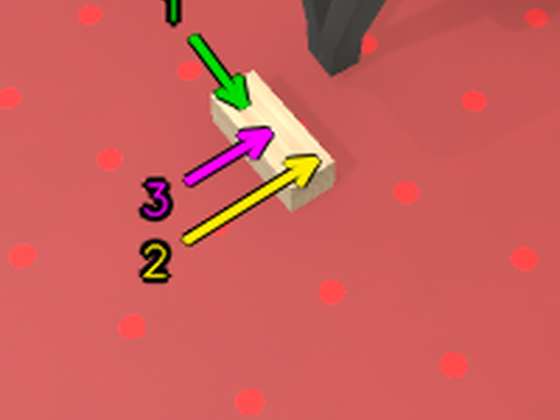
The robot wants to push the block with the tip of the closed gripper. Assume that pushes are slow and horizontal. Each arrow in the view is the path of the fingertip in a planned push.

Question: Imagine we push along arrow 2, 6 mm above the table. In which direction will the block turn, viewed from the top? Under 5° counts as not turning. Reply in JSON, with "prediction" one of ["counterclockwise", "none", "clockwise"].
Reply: {"prediction": "counterclockwise"}
